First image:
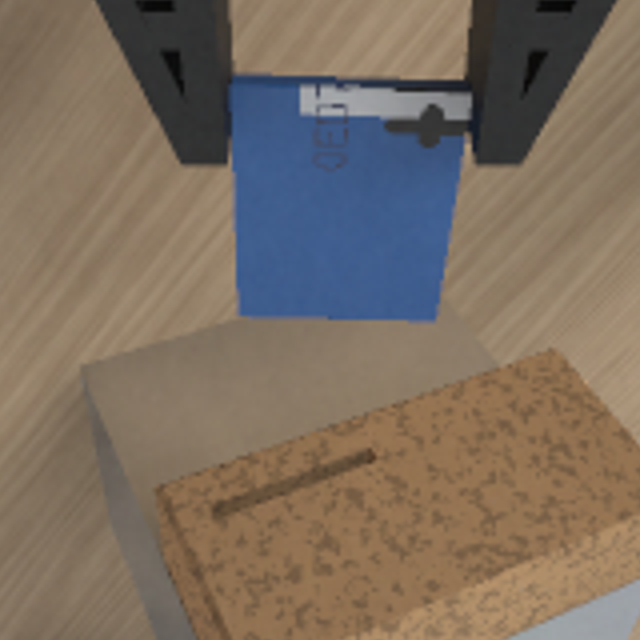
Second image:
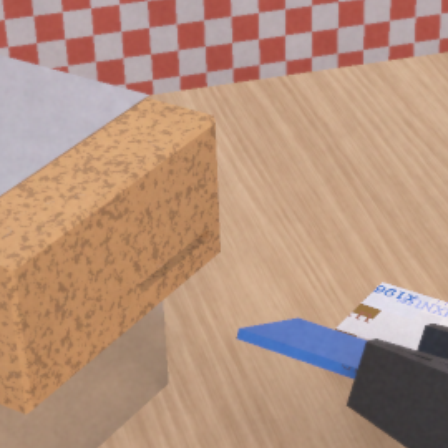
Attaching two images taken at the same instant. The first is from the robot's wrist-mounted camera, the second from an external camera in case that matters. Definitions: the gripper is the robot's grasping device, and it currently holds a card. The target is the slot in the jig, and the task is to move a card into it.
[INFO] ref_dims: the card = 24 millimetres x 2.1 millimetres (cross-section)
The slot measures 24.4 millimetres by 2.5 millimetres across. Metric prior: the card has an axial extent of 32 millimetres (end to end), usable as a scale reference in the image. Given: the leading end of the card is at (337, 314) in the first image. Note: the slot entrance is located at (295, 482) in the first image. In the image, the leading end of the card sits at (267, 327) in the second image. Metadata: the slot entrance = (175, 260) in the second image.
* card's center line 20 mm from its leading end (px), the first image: (345, 180)
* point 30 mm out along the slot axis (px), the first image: (299, 325)
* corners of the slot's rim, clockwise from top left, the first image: (208, 505), (370, 447), (378, 460), (215, 520)
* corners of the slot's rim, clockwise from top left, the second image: (140, 284), (207, 228), (208, 239), (140, 294)
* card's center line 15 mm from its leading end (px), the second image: (334, 350)
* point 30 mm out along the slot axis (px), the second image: (301, 302)
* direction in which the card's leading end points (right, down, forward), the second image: [-0.84, -0.30, 0.44]
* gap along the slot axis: 26 mm
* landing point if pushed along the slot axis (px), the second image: (157, 290)
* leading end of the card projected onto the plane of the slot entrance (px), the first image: (328, 448)
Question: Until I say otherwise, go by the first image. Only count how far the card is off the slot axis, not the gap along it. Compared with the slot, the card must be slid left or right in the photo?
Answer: Left
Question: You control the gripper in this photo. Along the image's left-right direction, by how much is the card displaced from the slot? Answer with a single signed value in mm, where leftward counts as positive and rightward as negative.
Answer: -4 mm
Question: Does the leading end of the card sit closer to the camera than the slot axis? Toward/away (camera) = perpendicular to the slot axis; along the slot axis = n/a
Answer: no
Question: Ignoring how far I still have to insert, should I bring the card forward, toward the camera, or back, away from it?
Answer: I should bring it forward.
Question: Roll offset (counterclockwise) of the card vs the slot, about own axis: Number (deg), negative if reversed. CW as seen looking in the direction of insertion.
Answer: -25.6
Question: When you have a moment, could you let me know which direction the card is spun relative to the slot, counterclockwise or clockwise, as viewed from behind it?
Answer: Clockwise
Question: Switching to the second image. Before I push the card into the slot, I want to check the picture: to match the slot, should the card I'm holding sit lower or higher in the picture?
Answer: higher
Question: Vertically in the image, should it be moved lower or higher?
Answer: Higher
